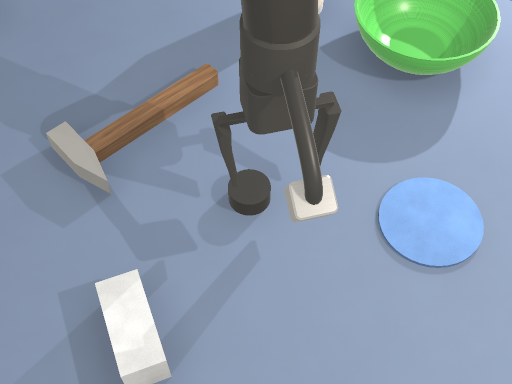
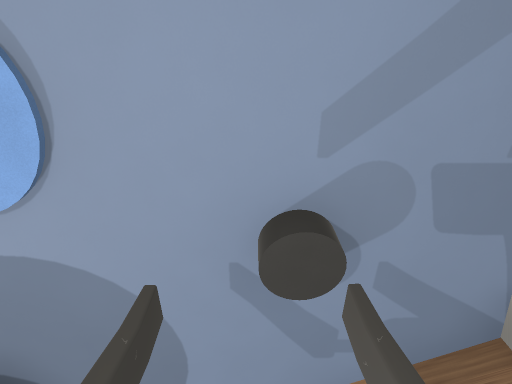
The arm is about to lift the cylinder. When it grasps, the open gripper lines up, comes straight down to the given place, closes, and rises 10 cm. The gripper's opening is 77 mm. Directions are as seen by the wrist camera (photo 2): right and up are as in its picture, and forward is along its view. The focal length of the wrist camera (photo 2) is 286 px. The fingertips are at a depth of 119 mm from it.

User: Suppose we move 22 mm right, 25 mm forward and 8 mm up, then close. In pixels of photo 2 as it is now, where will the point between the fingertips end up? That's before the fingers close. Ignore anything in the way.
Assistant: [297, 267]

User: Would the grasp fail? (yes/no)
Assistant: no

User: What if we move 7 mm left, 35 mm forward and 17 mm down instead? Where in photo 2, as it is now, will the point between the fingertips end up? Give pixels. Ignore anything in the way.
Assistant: [240, 308]

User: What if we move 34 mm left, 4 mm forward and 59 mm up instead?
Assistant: [173, 161]

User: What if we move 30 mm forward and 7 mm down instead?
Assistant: [253, 293]

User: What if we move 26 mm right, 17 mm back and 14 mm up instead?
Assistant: [324, 280]
